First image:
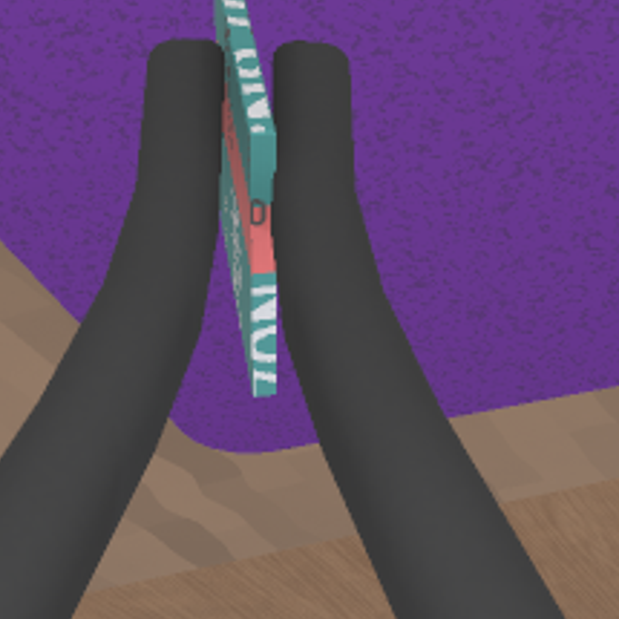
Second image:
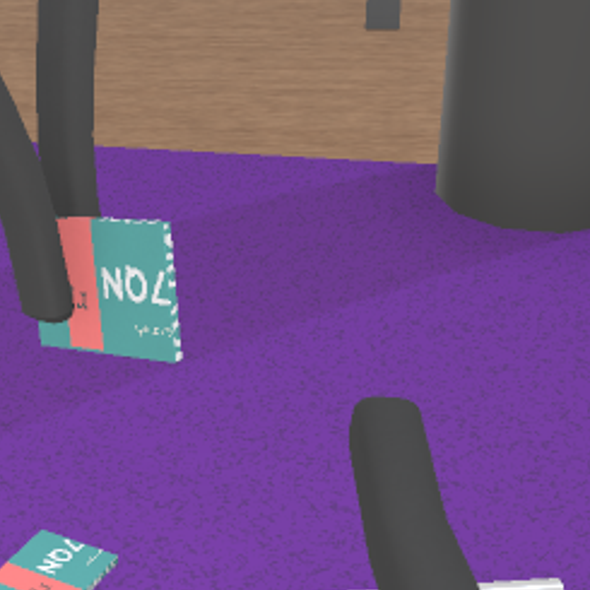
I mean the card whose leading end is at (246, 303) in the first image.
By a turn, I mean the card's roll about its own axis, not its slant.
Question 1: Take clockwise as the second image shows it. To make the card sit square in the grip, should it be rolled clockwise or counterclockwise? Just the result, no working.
Counterclockwise
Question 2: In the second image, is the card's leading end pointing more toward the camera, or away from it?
Toward
